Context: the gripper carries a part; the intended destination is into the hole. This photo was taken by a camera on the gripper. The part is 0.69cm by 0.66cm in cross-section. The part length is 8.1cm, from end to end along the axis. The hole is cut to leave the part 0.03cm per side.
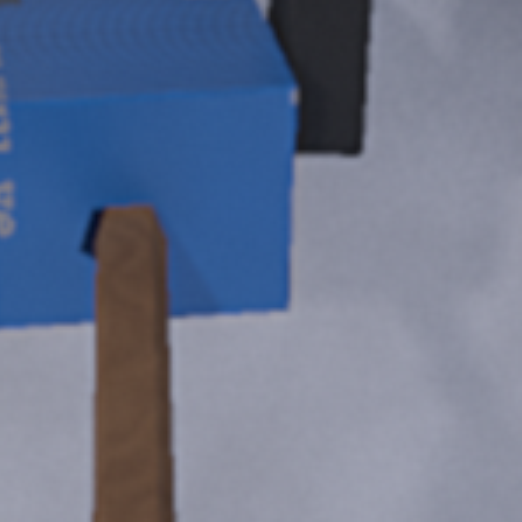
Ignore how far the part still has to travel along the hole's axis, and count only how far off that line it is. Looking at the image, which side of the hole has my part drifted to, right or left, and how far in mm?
Right, 1.4 mm
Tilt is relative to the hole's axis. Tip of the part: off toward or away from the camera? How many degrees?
Toward, 7.1°
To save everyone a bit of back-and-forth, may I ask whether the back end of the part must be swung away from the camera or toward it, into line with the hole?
Toward
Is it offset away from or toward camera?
Toward
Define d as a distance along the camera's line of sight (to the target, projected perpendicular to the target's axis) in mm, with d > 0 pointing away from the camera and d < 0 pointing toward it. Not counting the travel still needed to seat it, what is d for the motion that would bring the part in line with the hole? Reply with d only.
0.7
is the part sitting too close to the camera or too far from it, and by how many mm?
too close to the camera, 0.7 mm
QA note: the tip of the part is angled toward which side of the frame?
Right
